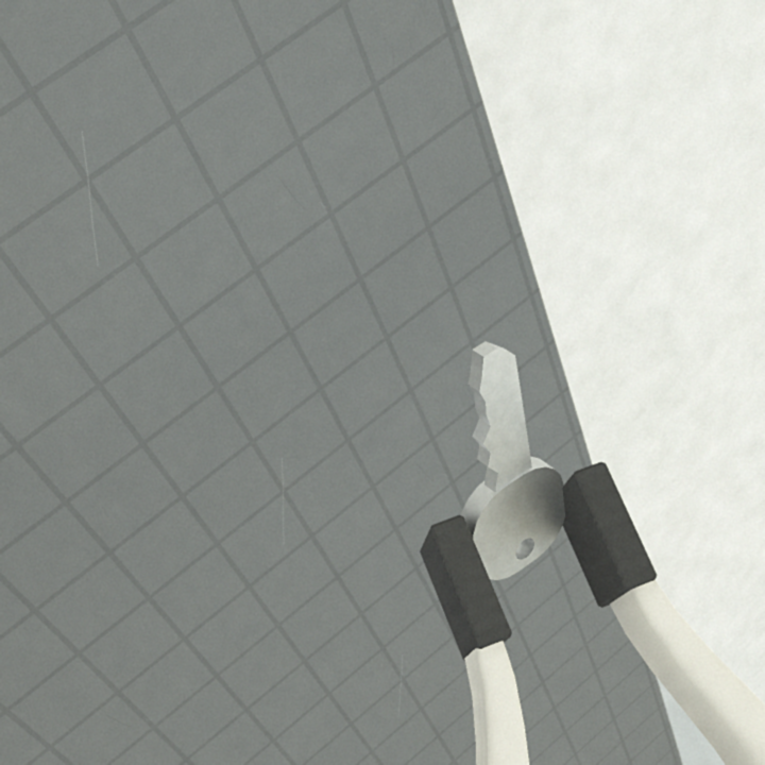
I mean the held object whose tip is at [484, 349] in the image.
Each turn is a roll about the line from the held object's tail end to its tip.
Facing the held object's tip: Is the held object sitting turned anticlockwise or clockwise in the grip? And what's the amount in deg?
16 degrees anticlockwise

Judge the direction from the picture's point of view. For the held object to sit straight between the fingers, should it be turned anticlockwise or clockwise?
Clockwise

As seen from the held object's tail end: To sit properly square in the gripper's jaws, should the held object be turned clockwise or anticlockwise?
Anticlockwise
